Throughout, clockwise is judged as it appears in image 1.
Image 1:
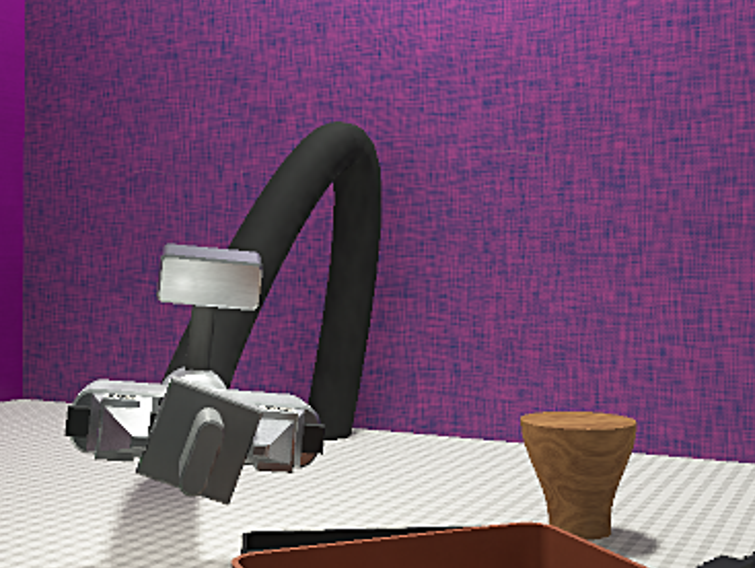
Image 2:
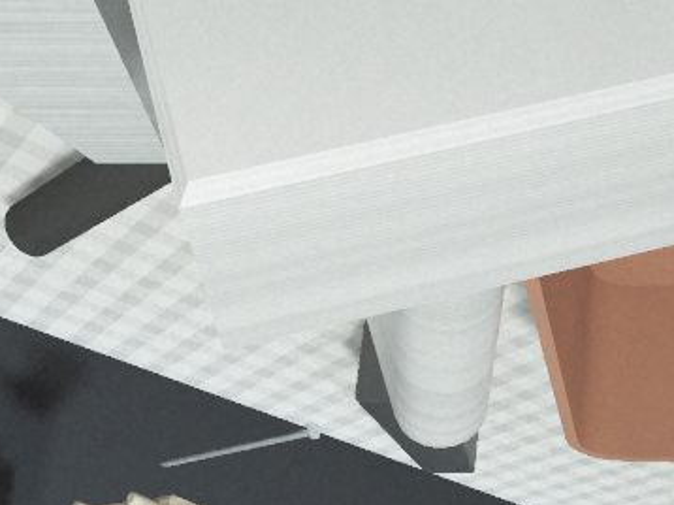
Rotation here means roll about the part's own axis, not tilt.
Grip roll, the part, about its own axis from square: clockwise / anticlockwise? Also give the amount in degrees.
15 deg clockwise
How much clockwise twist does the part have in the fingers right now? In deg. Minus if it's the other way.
15
